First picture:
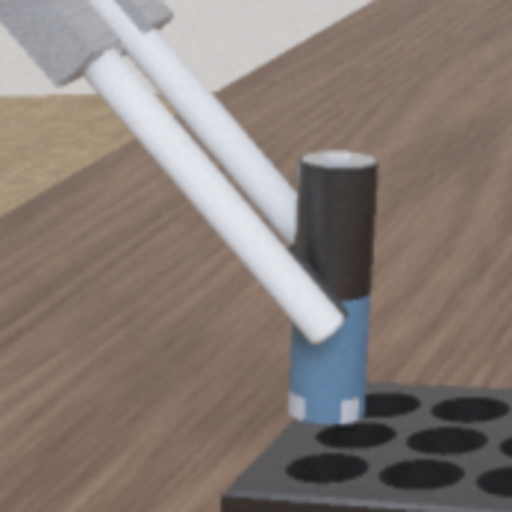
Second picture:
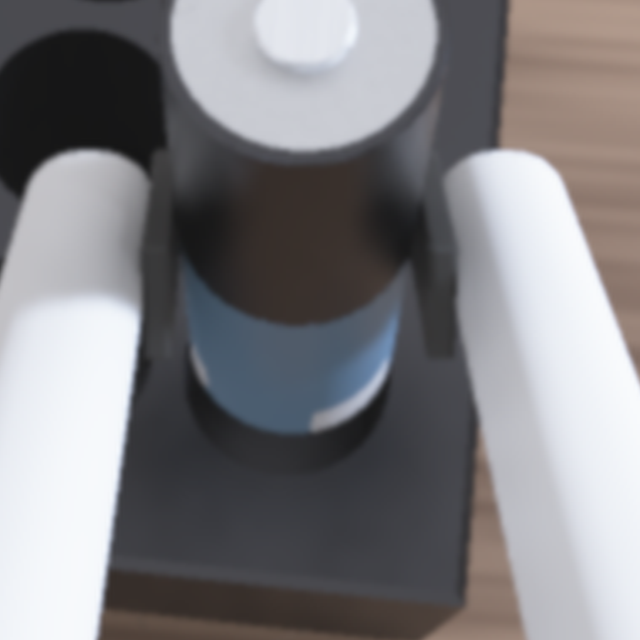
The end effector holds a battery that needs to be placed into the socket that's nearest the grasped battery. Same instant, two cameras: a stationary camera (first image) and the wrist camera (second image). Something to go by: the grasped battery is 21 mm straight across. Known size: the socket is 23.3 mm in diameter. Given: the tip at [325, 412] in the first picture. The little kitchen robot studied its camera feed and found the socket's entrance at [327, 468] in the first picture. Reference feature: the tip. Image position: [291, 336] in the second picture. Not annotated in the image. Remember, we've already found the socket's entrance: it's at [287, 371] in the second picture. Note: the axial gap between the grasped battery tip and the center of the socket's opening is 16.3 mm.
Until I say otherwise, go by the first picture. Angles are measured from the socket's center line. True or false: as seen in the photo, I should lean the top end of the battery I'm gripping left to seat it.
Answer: True

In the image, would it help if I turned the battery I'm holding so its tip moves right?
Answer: Yes

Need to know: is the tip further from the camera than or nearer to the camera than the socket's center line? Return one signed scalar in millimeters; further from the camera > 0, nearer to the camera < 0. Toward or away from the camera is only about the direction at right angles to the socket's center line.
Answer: 0.0

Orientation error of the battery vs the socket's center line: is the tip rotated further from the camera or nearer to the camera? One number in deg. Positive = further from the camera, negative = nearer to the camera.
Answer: 0.0
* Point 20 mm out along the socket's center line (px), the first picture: [323, 399]
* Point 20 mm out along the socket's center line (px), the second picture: [293, 331]
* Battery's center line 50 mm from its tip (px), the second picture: [299, 142]
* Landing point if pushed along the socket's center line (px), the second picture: [286, 368]
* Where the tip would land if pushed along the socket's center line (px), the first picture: [328, 468]
